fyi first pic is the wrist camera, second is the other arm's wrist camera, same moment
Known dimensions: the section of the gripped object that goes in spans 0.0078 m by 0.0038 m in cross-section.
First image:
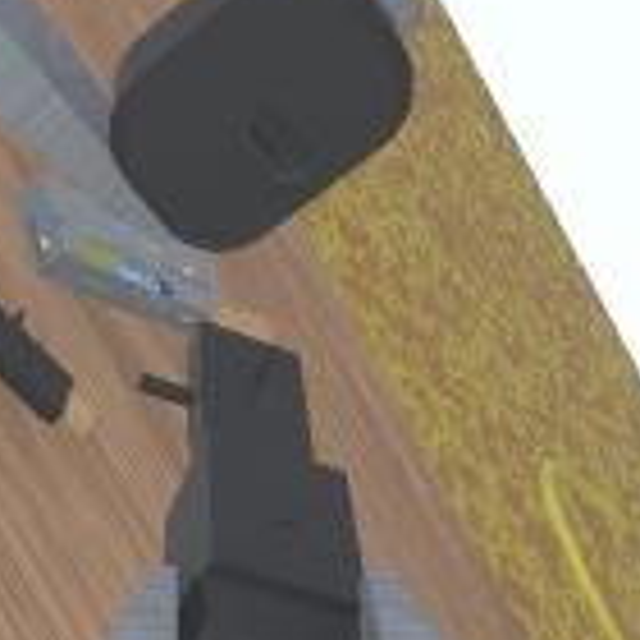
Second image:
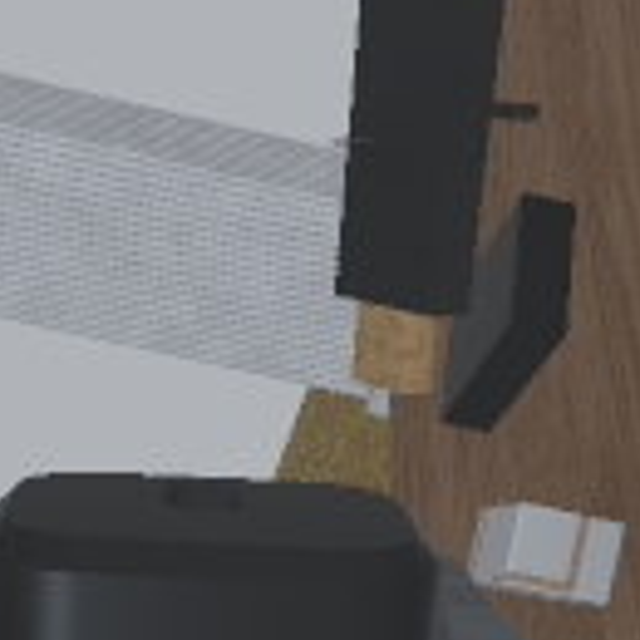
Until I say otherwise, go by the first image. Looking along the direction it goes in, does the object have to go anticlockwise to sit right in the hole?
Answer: No
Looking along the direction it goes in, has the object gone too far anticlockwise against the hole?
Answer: Yes
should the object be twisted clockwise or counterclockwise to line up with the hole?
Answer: clockwise
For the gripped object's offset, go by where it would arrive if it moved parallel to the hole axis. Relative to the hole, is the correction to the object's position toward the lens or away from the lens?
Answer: Toward the lens
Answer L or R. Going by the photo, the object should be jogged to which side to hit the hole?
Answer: R
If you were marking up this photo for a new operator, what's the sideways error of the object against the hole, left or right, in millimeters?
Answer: Left, 7.2 mm
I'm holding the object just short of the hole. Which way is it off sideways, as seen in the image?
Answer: Left.
